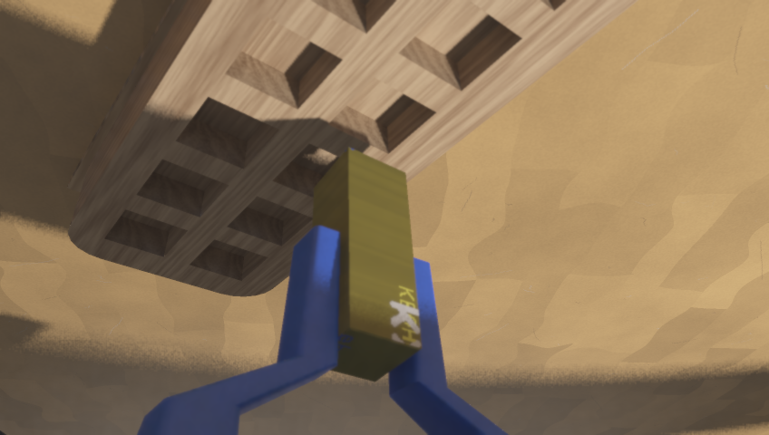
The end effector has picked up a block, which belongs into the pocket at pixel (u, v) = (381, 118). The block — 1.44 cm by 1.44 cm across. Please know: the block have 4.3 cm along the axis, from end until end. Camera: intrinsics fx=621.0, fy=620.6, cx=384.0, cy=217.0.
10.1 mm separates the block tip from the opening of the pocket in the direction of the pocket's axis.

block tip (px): [359, 179]
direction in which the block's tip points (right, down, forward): [-0.04, -0.76, 0.65]
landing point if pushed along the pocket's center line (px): [359, 144]
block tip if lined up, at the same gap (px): [383, 154]

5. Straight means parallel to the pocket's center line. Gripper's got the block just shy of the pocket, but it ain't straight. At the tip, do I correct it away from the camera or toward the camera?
Toward

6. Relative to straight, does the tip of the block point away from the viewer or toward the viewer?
away

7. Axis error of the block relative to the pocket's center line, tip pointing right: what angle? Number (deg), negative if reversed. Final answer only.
-1

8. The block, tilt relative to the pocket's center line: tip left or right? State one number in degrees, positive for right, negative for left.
-1

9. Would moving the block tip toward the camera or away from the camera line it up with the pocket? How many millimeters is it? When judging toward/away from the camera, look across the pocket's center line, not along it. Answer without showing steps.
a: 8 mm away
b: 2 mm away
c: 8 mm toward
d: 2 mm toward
c

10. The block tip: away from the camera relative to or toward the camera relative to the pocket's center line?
away

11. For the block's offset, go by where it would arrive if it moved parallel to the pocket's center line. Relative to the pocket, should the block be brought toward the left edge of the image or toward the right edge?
It should be brought toward the right edge.

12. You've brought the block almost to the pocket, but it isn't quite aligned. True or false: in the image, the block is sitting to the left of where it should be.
True

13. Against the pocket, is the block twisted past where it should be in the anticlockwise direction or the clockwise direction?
anticlockwise

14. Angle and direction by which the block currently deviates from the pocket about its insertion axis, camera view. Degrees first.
4° counterclockwise
